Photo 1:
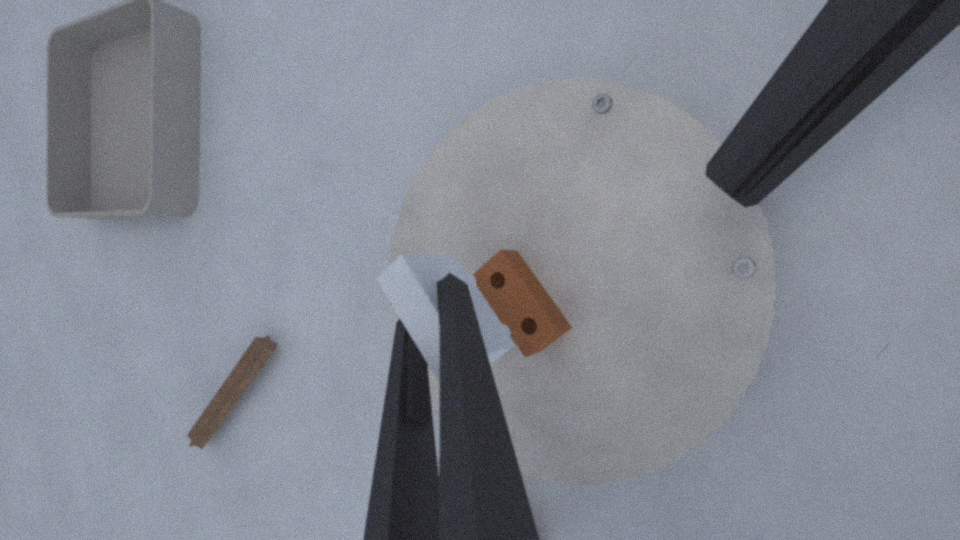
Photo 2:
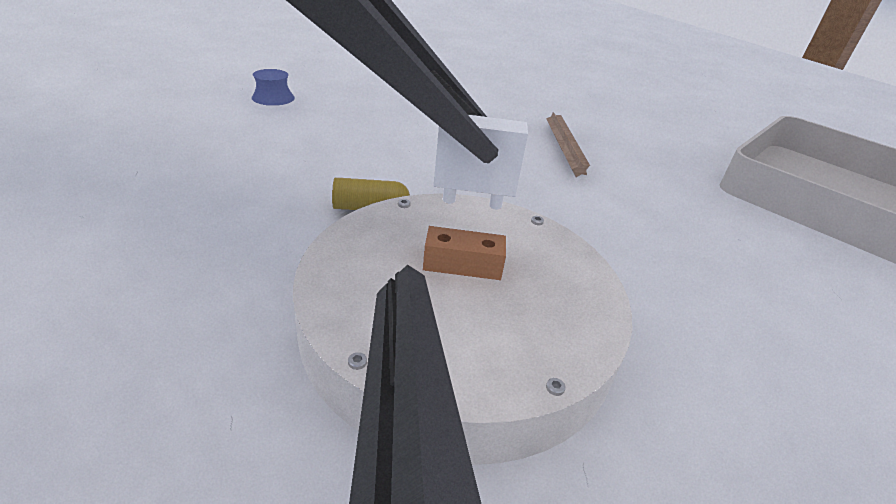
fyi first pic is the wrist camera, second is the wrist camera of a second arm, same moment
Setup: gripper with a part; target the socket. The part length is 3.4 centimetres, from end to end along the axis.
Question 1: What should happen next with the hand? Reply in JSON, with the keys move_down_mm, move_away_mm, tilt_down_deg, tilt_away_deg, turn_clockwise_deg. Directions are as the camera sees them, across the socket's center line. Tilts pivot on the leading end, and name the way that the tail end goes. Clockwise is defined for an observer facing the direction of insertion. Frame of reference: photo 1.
{"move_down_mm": 0.0, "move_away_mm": -0.3, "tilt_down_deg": 0, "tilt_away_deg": 0, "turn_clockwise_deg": 0}
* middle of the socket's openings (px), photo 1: (512, 302)
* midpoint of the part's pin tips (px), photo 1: (486, 306)
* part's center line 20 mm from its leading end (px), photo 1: (450, 312)
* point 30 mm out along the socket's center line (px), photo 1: (465, 310)
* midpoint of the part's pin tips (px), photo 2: (472, 204)
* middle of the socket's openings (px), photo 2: (466, 240)
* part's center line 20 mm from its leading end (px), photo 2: (478, 157)
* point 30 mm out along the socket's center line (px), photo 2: (475, 175)
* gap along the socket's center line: 17.3 mm
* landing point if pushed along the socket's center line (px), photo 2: (466, 240)
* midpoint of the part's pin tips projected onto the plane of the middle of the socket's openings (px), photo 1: (511, 303)
